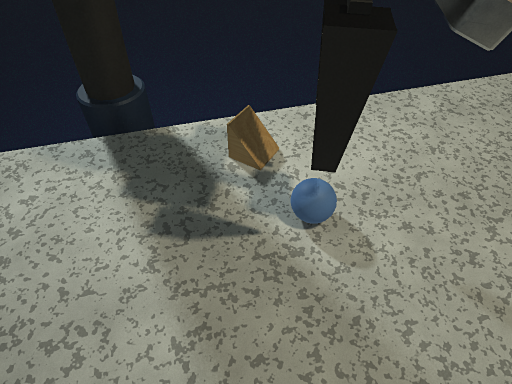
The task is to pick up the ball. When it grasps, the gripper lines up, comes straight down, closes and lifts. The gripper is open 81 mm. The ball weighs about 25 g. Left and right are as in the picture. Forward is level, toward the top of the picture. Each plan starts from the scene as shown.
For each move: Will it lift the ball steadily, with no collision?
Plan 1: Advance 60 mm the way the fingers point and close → No.
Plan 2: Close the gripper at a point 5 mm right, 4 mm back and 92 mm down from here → Yes.
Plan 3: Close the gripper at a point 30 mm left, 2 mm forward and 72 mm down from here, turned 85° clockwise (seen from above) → No.
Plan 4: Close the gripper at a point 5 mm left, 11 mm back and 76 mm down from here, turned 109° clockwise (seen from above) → Yes.
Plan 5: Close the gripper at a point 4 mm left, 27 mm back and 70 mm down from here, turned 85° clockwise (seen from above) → No.
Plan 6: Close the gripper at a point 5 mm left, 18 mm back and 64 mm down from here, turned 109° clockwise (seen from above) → No.
